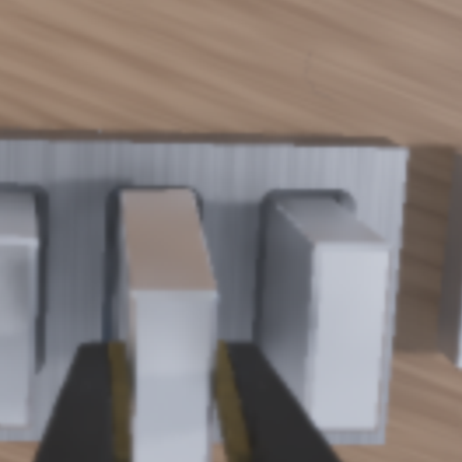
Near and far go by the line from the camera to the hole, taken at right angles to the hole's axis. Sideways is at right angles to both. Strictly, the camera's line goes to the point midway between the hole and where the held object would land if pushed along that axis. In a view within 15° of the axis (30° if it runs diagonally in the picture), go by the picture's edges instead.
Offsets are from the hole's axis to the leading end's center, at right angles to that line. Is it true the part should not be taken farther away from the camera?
No
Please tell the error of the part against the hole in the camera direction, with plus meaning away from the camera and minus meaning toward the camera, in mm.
-3.5 mm
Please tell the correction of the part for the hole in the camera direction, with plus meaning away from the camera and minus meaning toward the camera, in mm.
+3.5 mm
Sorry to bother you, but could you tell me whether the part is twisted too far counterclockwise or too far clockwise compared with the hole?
Counterclockwise
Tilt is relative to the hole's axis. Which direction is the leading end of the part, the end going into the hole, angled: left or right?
right
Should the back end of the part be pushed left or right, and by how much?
Right, 6°
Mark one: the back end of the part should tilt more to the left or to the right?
right
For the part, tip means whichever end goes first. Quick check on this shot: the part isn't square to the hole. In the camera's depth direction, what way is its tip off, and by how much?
Toward the camera, 8°
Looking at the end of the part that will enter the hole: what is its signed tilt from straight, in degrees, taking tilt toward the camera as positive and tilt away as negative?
8°
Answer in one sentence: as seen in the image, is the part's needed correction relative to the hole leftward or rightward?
Its needed correction is leftward.
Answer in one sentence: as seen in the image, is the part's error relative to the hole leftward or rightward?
Its error is rightward.
